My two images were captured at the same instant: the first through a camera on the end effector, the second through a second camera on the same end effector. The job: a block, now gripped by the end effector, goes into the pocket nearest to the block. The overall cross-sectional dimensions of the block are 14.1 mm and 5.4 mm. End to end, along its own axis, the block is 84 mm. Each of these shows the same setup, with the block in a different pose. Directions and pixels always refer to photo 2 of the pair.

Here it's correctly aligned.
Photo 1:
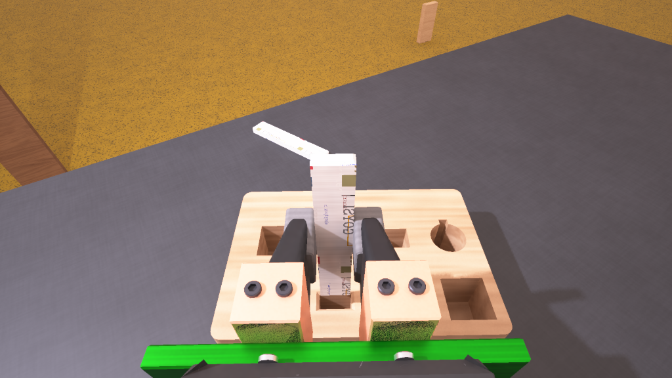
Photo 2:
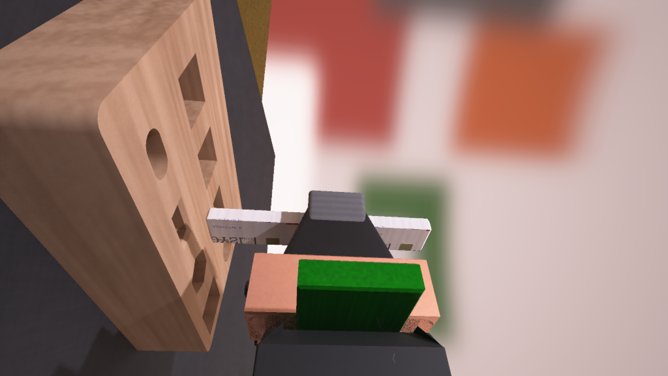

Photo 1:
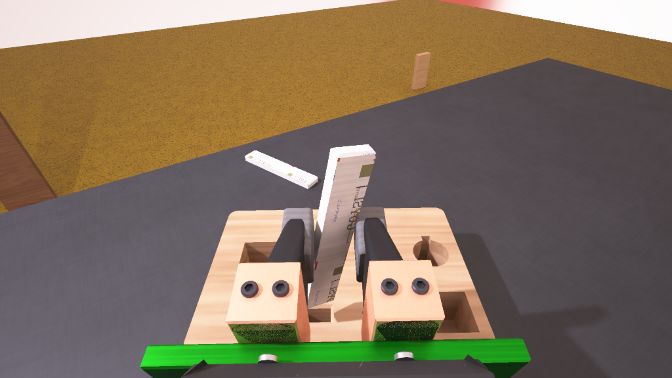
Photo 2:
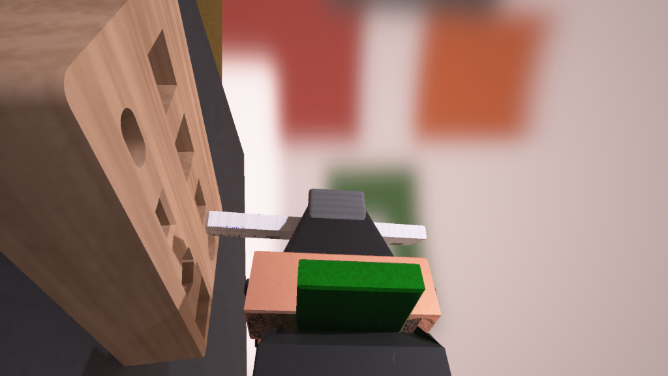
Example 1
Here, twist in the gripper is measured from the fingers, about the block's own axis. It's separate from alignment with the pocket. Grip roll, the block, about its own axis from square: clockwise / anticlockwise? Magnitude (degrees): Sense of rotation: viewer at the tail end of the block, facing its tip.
anticlockwise, 24°

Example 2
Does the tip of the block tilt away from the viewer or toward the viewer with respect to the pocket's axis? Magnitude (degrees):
toward, 8°

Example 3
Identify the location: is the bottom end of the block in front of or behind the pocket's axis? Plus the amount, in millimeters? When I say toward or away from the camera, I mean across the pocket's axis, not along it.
behind, 1 mm

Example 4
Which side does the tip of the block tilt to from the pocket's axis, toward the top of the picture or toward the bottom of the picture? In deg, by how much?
up, 7°

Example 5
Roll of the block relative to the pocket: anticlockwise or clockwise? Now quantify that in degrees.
anticlockwise, 24°
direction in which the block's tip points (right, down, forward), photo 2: [-0.95, -0.09, -0.29]

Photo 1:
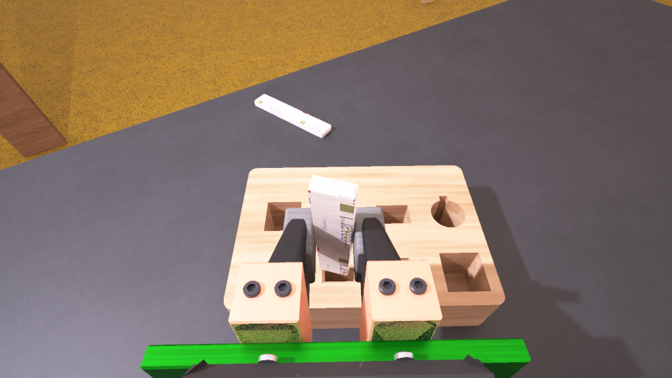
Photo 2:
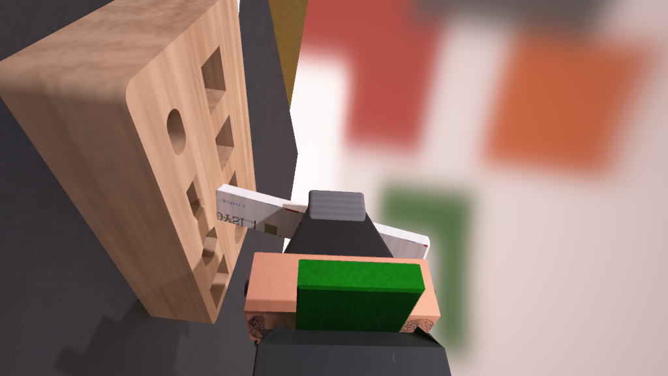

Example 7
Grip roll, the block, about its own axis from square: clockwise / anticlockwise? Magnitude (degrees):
clockwise, 15°

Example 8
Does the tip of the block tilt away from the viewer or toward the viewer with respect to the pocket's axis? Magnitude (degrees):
away, 6°

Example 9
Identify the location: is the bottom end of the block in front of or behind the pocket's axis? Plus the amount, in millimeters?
in front, 3 mm

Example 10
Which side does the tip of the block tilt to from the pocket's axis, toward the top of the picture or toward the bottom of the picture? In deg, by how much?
up, 7°

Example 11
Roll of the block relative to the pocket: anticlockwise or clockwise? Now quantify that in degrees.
clockwise, 15°
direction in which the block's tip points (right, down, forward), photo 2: [-0.96, -0.24, 0.11]

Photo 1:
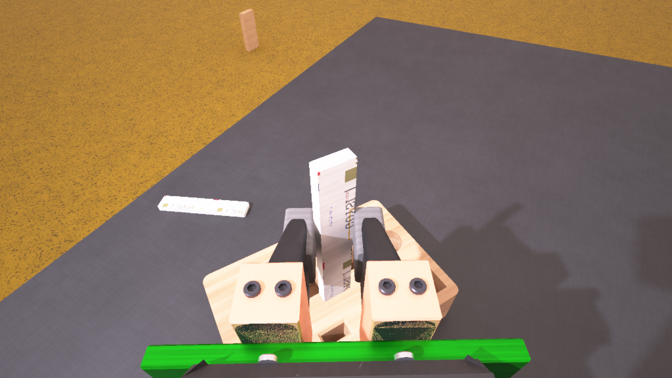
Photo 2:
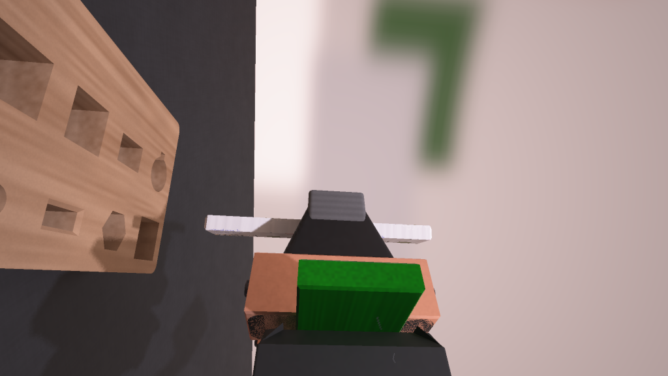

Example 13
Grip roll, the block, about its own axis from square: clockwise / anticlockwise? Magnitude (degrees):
anticlockwise, 29°

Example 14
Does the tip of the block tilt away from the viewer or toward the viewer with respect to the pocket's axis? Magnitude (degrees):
0°

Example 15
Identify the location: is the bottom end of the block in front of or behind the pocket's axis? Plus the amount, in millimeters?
0 mm

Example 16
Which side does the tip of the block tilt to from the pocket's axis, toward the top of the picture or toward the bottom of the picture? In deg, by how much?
0°

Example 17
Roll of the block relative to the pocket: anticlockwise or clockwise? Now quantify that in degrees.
0°
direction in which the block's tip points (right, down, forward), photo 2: [-0.99, -0.06, -0.08]

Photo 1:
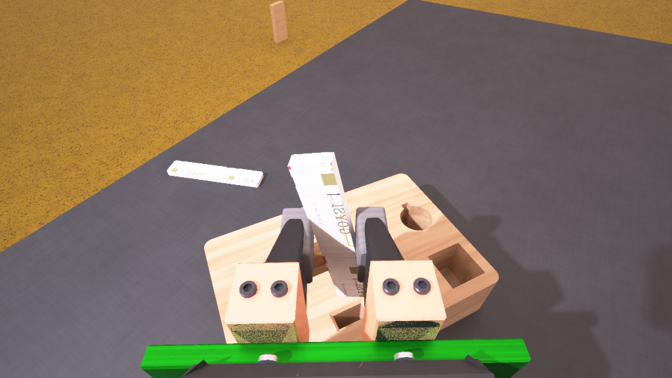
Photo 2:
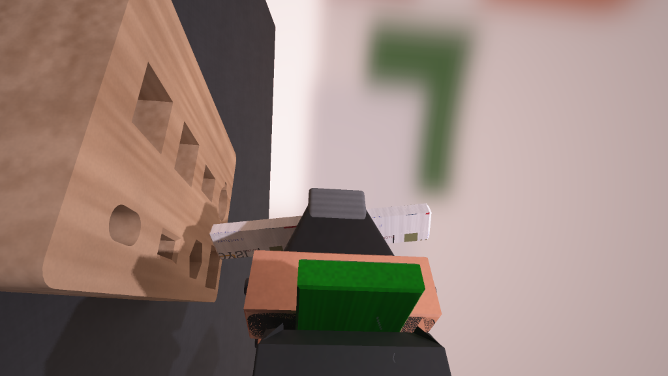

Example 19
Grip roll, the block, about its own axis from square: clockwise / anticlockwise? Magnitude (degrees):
clockwise, 9°

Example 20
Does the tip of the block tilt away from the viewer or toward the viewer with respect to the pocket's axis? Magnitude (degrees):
away, 8°

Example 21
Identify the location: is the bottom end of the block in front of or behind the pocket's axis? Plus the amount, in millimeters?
behind, 3 mm

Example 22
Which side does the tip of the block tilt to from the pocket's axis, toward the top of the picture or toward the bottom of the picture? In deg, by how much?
down, 8°

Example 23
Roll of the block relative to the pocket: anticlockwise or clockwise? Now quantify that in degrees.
clockwise, 34°
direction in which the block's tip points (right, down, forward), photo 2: [-0.99, 0.10, 0.03]
